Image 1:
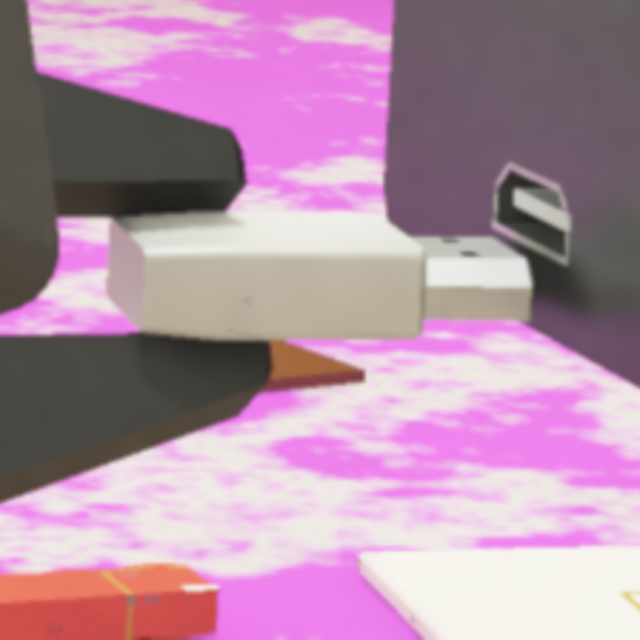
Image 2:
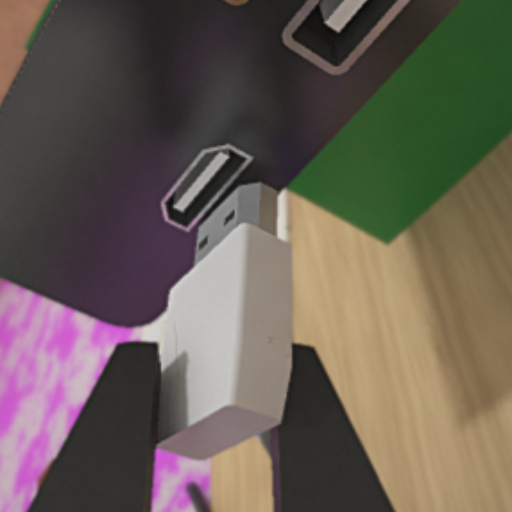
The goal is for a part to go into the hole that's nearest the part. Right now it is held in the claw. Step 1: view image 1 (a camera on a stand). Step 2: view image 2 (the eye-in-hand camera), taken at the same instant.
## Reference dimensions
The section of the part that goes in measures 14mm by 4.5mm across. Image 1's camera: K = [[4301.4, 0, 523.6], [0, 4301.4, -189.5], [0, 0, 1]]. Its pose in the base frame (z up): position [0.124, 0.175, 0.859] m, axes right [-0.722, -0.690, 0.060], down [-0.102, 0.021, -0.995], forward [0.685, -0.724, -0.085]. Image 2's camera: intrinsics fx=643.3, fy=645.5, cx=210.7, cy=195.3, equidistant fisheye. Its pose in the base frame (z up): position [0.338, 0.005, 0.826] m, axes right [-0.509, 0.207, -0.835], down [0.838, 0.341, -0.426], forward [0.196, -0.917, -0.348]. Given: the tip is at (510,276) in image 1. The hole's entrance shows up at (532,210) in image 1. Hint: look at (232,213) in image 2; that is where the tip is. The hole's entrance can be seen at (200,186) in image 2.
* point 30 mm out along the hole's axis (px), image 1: (171,215)
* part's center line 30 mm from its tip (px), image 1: (137,273)
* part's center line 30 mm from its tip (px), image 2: (214,427)
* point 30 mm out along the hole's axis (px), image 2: (191,385)
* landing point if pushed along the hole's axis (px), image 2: (232,205)
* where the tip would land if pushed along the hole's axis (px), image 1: (526,275)

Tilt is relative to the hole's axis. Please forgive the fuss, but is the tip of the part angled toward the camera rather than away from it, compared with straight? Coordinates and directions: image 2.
Yes

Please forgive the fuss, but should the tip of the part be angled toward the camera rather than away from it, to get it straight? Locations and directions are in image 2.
No

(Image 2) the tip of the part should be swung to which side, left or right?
left

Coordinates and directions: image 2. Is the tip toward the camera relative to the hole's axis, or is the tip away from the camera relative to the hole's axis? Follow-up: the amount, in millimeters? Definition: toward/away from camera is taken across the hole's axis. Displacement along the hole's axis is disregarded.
away, 3 mm

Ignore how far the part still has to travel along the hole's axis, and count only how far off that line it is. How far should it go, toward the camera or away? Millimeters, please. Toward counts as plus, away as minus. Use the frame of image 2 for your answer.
+3 mm

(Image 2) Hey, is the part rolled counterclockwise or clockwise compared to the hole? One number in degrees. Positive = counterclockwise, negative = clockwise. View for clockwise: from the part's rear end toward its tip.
1

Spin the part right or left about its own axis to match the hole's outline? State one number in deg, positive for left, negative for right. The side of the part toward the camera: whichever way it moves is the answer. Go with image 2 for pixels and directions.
-1

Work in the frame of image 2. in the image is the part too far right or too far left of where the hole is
too far right

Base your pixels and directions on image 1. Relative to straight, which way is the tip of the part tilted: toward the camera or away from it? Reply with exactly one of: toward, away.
toward
